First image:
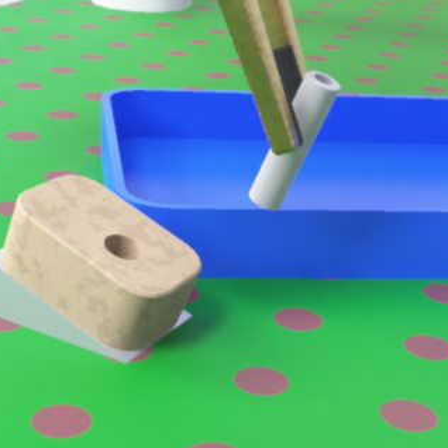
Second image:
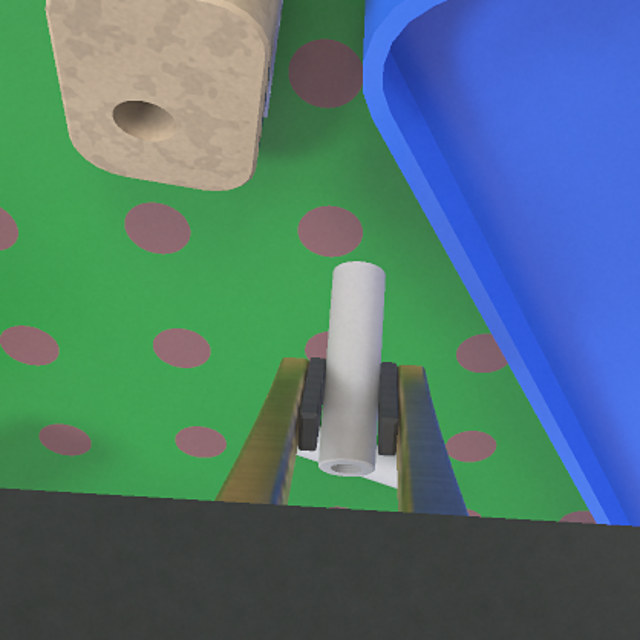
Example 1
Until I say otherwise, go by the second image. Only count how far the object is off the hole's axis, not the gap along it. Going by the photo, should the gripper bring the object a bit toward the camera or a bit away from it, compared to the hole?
A bit toward the camera, 12.9 mm.
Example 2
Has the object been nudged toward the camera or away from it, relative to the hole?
Away from it
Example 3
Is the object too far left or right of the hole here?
right
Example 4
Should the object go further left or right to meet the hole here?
left
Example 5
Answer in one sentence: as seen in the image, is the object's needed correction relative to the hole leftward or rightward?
Its needed correction is leftward.
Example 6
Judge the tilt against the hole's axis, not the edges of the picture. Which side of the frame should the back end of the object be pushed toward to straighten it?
Left
